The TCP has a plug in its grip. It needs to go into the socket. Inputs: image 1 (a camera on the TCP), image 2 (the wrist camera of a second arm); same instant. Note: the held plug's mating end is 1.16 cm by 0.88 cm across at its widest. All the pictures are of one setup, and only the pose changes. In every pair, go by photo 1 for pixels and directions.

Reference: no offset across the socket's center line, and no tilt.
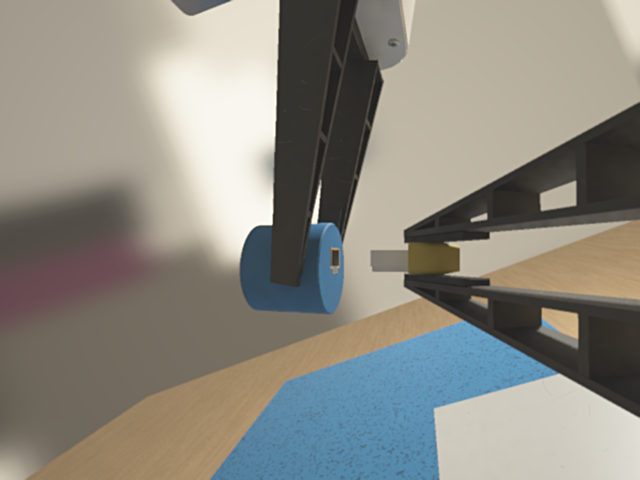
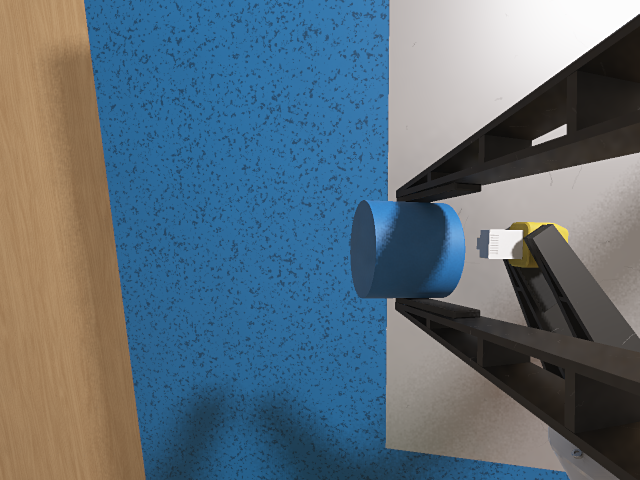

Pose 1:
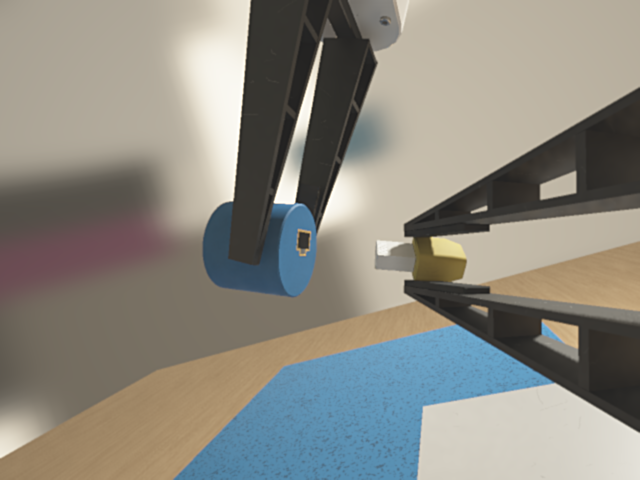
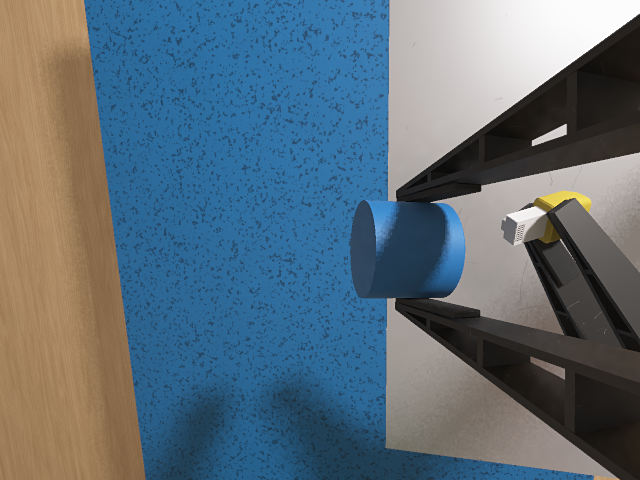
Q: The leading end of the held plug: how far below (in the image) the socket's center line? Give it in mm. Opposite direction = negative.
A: 3.3

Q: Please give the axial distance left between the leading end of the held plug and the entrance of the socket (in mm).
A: 29.7

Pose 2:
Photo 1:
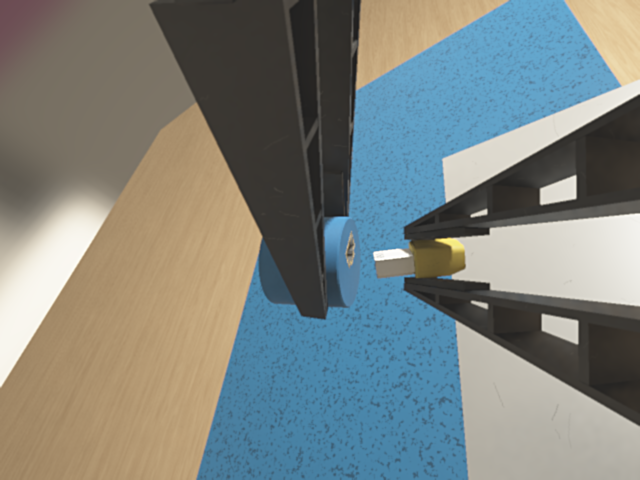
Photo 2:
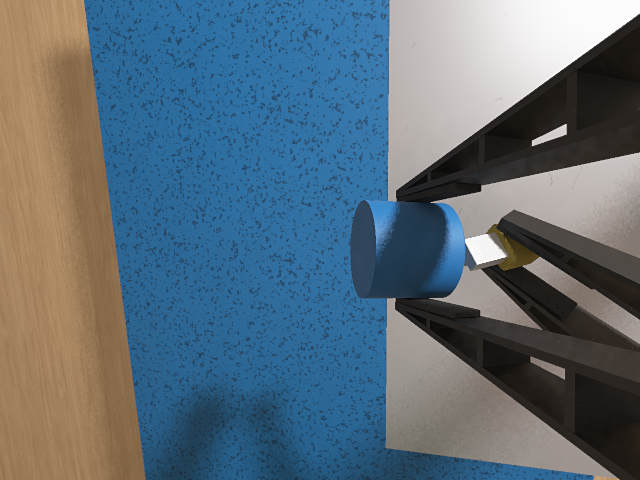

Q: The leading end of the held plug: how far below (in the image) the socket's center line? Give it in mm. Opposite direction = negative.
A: 5.8

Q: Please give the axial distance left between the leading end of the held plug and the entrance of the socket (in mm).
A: 10.8

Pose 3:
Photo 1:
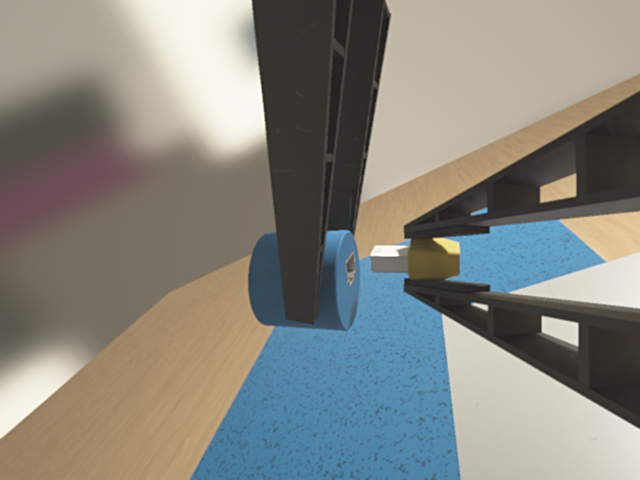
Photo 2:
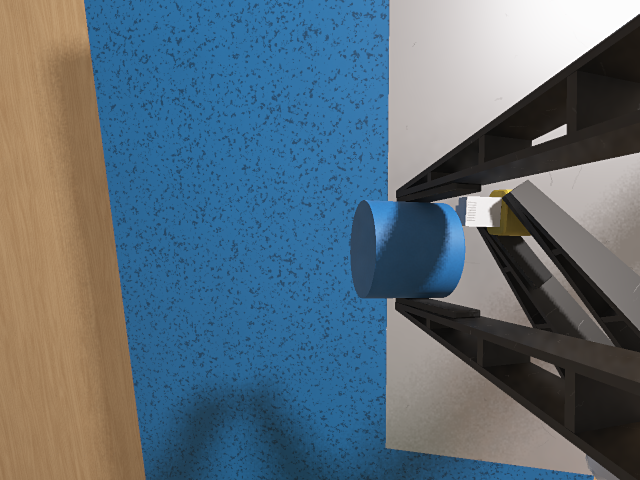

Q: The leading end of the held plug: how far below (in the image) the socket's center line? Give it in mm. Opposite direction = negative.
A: -3.5

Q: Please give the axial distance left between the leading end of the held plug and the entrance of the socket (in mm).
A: 6.4
